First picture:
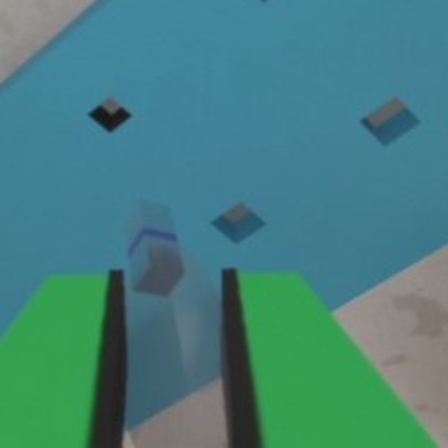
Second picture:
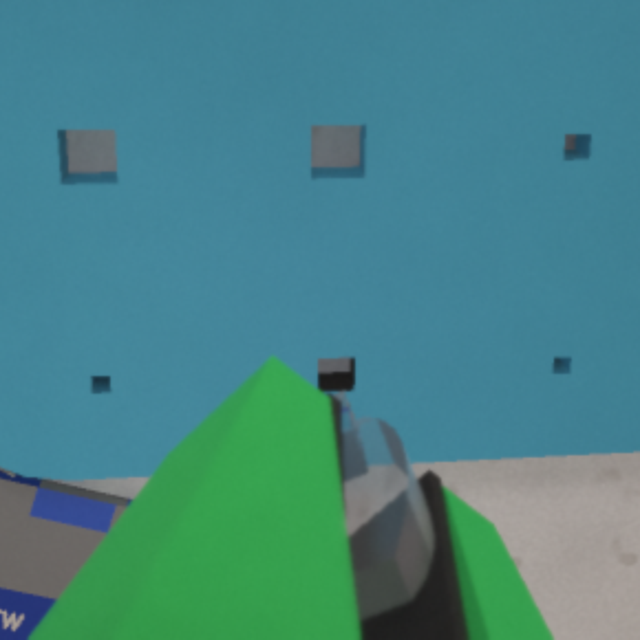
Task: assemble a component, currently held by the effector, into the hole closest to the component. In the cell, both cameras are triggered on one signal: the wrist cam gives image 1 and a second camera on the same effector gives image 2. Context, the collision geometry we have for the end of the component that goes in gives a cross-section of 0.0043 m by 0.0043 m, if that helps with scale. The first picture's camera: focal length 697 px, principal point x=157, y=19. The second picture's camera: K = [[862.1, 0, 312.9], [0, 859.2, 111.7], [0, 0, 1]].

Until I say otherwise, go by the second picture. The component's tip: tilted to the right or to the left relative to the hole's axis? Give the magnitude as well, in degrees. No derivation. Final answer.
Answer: 1° right

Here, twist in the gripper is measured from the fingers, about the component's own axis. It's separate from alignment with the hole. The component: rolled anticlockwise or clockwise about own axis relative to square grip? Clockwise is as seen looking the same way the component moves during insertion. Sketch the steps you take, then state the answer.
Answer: Across its tip, its midline runs from x=312, y=423 to x=352, y=408
Square in the fingers, that would run from x=318, y=431 to x=346, y=400
So it's rolled about 28° clockwise
Answer: Clockwise

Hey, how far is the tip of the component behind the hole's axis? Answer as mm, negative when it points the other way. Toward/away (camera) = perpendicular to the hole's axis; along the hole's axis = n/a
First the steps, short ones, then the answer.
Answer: The second picture: tip at x=332, y=416, hole at x=336, y=374
The first picture: tip at x=146, y=214, hole at x=109, y=115
Let g be the gap along the axis, d the offset away from the second picture's camera, and s the offset to the right in the second picture
s ≈ -1.4 mm
In the second picture it looks 3.8 mm out along the axis: 0.5 g + 0.86 d + 0.01 s = 3.8
In the first picture it looks 11.5 mm out along the axis: 0.59 g - 0.41 d + 0.7 s = 11.5
Solving: g = 17.3 mm, d = -5.6 mm
Answer: -5.6

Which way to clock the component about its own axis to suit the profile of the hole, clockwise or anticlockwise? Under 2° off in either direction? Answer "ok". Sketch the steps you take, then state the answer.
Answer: Across its tip, its midline runs from x=312, y=423 to x=352, y=408
Matched to the hole, that would run from x=311, y=416 to x=353, y=415
So it's rolled about 20° anticlockwise
Answer: Clockwise

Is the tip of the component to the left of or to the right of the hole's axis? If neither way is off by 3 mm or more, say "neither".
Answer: neither

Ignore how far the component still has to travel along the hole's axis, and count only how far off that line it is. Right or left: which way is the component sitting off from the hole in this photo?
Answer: left

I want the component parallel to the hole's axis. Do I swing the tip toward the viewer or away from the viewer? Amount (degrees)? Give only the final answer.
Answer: 10° toward

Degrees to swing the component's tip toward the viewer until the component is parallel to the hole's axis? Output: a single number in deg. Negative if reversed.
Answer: 10
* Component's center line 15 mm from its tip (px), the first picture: x=166, y=325
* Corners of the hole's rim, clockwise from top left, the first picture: x=87, y=114, x=109, y=96, x=132, y=115, x=109, y=133
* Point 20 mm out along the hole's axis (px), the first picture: x=100, y=215
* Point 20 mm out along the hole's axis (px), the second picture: x=358, y=477
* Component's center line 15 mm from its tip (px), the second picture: x=342, y=488
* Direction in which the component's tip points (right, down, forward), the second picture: [-0.03, -0.05, 1.00]
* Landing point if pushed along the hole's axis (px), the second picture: x=317, y=335
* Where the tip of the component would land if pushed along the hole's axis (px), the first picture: x=147, y=128

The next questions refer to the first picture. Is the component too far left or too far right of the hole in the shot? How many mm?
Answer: Right, 5.5 mm
